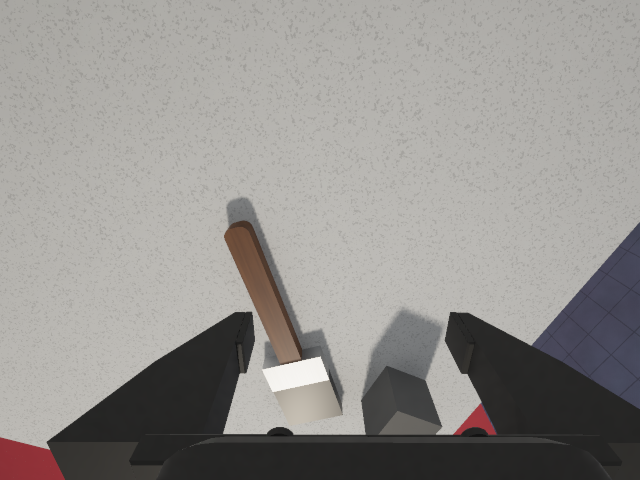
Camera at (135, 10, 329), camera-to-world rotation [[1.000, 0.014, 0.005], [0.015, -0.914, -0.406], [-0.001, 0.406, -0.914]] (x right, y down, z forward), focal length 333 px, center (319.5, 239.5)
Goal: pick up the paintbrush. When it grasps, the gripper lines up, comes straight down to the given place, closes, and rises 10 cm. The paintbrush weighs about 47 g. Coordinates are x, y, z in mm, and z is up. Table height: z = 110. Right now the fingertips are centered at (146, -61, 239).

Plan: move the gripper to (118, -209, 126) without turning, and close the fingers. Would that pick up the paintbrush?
No.
